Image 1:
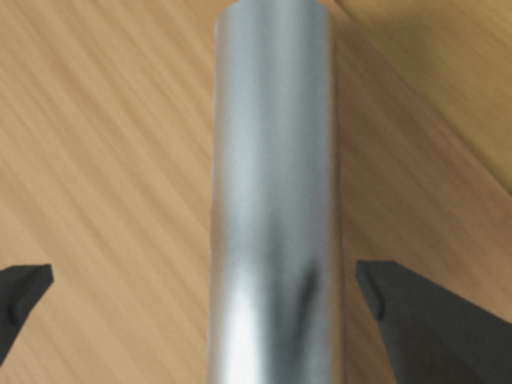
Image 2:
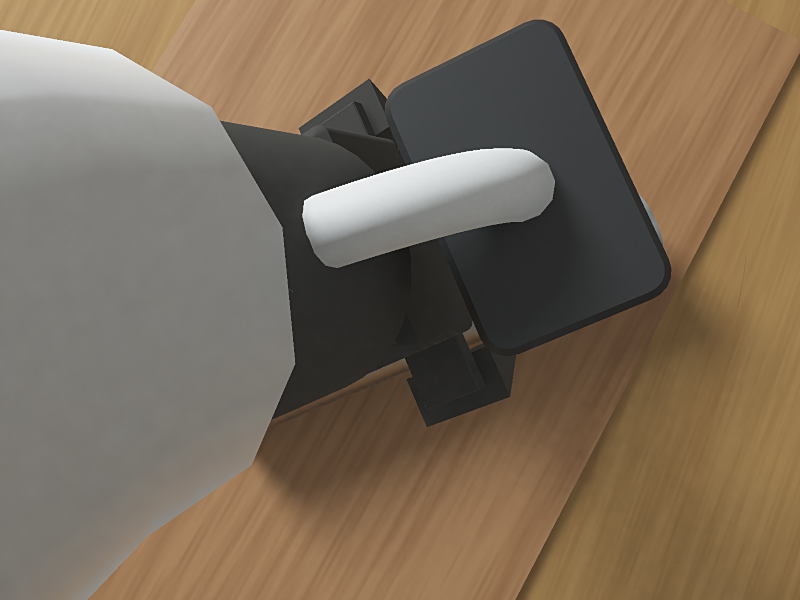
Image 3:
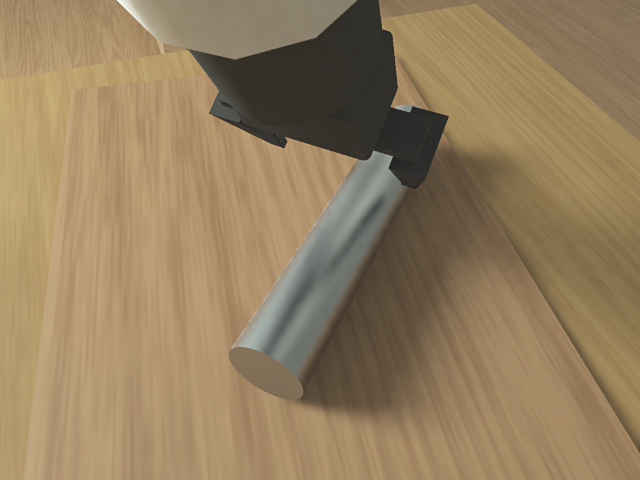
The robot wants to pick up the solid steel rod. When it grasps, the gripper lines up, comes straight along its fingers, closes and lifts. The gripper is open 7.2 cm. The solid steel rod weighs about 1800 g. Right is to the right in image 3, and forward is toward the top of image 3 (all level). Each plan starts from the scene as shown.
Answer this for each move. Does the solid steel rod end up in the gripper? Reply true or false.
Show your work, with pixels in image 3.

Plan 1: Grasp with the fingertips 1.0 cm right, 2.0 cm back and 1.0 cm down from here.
Open fingertips: [302, 181] and [421, 220]
Their height above the table: 3.1 cm
Way in: clear.
The fingers overlap it by 0.9 cm from their tips.
They meet a corner or a slope.
That's too steep for friction to hold.
Answer: false

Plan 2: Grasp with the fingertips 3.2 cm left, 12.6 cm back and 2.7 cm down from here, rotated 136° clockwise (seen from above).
Open fingertips: [196, 415] and [350, 367]
Their height above the table: 1.5 cm
Way in: clear.
The fingers overlap it by 2.9 cm from their tips.
They meet a corner or a slope.
That's too steep for friction to hold.
Answer: false
